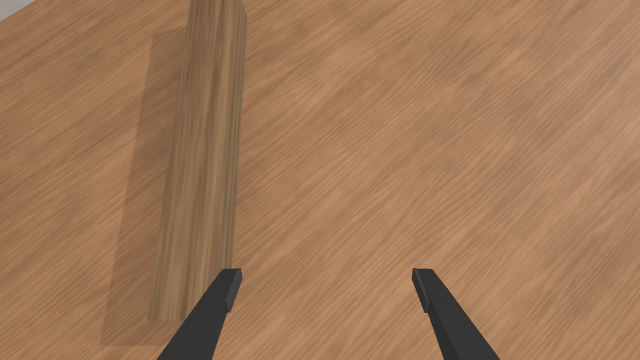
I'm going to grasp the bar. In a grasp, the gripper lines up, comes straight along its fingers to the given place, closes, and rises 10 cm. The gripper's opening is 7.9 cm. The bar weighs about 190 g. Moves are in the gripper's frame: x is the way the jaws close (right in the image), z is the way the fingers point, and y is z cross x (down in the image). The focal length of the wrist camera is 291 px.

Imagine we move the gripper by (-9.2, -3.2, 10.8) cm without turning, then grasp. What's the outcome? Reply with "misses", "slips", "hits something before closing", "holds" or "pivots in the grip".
holds

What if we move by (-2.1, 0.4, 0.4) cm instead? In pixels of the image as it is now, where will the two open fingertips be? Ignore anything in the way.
(203, 272) and (365, 272)

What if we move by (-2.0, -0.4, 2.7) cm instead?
(218, 232) and (362, 232)
